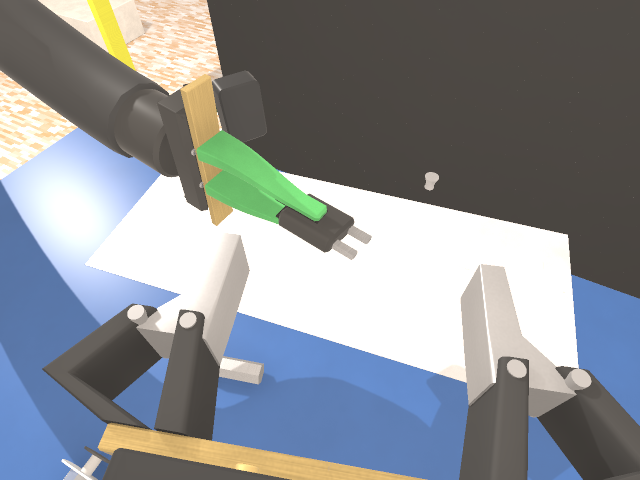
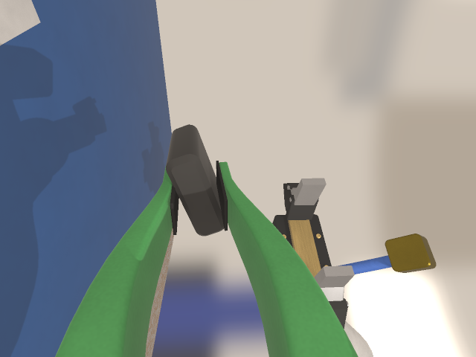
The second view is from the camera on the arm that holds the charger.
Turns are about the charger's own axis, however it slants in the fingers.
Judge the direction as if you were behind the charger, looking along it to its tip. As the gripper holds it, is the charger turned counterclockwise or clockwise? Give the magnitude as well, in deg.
18° counterclockwise
